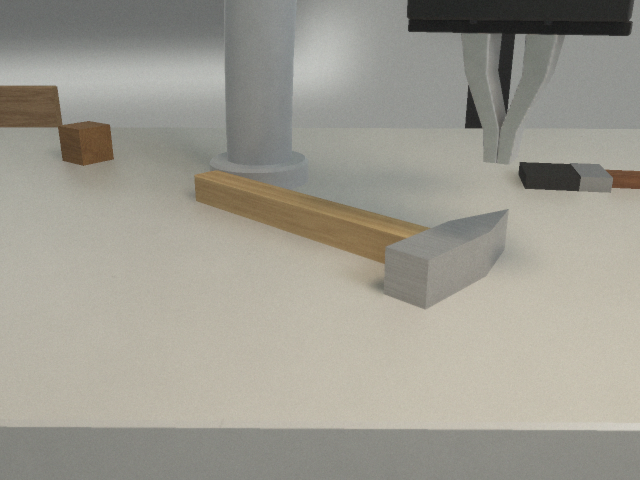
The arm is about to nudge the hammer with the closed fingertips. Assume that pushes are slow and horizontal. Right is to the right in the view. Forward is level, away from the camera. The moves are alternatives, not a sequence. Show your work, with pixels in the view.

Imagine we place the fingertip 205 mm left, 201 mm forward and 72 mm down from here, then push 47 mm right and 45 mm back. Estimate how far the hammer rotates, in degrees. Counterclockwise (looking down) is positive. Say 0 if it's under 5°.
Center of mass: (429, 250)
Path: (187, 188) to (236, 204)
Looking along the push, its line passes 1 mm right of the center of mass.
That leaves almost no lever to turn it.
Answer: 0

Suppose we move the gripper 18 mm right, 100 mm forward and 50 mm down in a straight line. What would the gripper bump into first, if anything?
Path of the gripper's tip: (500, 159) to (480, 198)
Height above the table: 76 mm to 25 mm
Nothing is in the way.
Answer: Nothing

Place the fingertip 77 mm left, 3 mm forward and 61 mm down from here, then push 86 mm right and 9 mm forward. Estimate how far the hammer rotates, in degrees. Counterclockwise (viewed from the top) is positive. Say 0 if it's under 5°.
Center of mass: (429, 250)
Path: (349, 265) to (501, 260)
Looking along the push, its line passes 23 mm right of the center of mass.
Pushing on the right turns it counterclockwise.
Answer: 50

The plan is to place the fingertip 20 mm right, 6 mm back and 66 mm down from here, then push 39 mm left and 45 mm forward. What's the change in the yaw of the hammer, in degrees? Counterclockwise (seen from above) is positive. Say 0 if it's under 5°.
Center of mass: (429, 250)
Path: (528, 282) to (442, 252)
Looking along the push, its line passes 11 mm right of the center of mass.
Pushing on the right turns it counterclockwise.
Answer: 19

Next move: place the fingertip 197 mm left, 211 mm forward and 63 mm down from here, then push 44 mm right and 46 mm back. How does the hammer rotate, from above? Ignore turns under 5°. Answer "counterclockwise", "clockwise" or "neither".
Center of mass: (429, 250)
Path: (199, 175) to (244, 190)
Looking along the push, its line passes 1 mm left of the center of mass.
That leaves almost no lever to turn it.
Answer: neither
